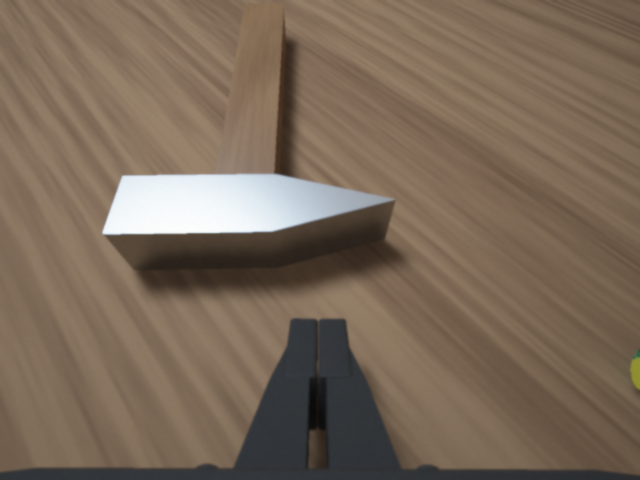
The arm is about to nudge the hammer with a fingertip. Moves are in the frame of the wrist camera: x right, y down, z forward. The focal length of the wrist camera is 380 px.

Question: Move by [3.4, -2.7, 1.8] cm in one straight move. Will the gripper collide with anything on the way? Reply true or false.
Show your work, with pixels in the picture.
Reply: Path of the gripper's tip: [318, 342] to [409, 257]
Height above the table: 1.5 cm to 1.5 cm
Nothing is in the way.
Answer: false

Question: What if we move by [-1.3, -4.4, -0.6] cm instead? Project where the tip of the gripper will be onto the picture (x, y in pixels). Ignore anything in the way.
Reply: [276, 202]

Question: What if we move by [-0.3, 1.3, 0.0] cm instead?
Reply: [307, 383]

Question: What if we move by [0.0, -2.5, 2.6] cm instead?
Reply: [318, 259]

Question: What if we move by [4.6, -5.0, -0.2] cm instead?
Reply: [463, 185]
